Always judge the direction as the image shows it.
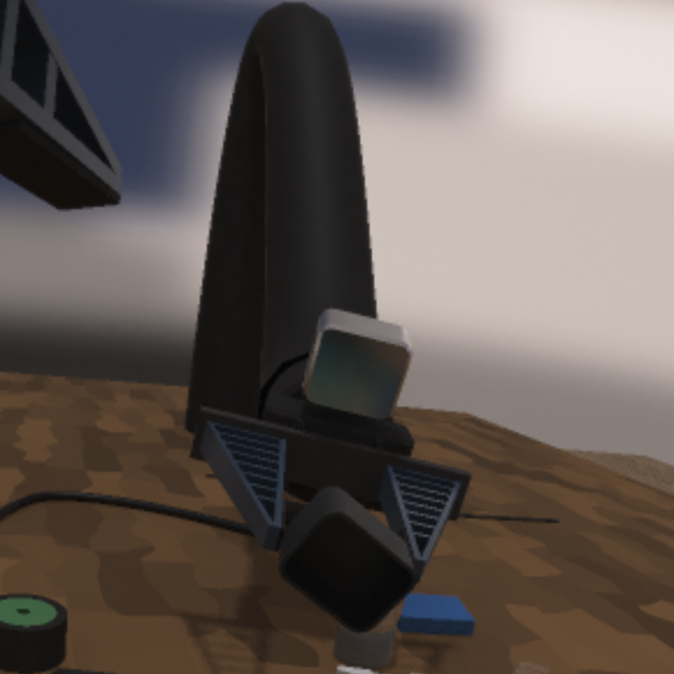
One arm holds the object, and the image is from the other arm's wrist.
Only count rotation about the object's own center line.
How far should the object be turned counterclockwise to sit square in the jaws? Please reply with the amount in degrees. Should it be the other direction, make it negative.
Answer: 26
